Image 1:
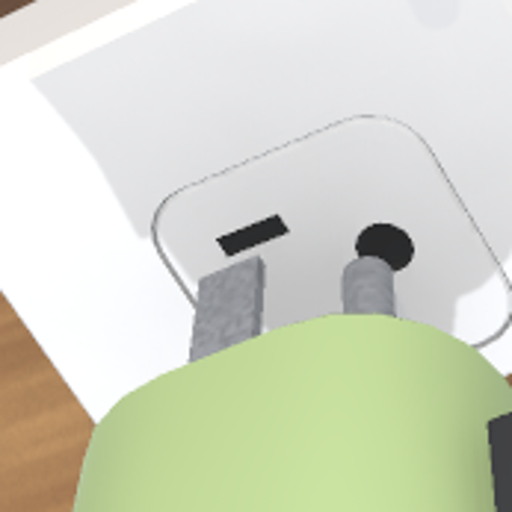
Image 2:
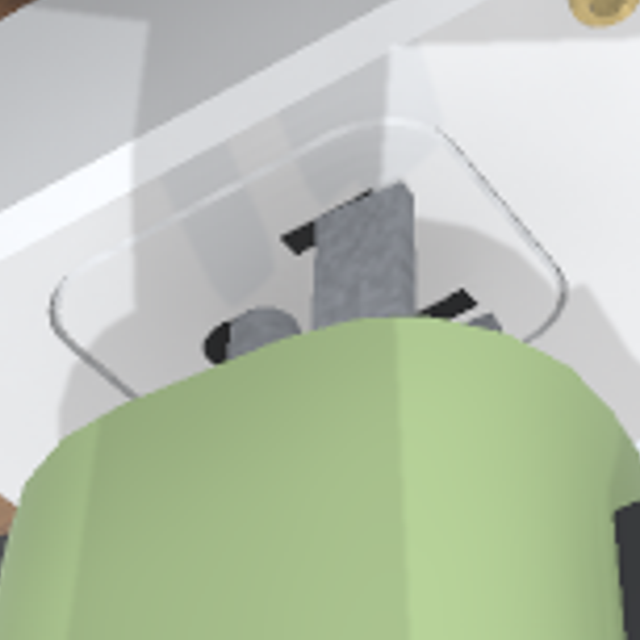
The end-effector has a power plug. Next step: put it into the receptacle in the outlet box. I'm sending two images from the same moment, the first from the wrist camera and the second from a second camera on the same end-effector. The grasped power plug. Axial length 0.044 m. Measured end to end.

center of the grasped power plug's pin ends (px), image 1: (312, 293)

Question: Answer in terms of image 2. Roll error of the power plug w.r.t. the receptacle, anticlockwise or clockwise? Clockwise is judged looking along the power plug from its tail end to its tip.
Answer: clockwise
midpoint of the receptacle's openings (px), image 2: (317, 305)

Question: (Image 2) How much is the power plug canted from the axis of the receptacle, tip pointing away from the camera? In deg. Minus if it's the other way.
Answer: 7.3

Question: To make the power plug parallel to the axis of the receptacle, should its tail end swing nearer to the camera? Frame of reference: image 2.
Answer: no
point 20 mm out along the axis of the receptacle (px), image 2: (355, 605)
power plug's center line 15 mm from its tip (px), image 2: (336, 497)
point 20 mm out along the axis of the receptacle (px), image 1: (295, 440)

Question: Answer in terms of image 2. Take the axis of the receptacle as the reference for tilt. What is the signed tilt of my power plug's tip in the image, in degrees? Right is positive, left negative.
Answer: 7.8°

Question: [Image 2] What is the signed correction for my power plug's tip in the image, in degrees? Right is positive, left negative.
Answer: -7.8°
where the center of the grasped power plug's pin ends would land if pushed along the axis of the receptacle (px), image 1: (314, 285)
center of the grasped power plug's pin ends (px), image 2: (342, 296)
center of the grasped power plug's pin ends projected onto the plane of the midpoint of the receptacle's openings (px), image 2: (340, 282)
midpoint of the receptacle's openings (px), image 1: (331, 268)

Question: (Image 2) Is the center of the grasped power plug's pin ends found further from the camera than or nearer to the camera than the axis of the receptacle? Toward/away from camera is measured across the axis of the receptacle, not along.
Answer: nearer

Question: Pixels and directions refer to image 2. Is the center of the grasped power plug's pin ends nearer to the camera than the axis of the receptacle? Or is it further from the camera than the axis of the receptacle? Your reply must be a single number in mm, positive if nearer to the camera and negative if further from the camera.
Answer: 2.0
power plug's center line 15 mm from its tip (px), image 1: (310, 436)
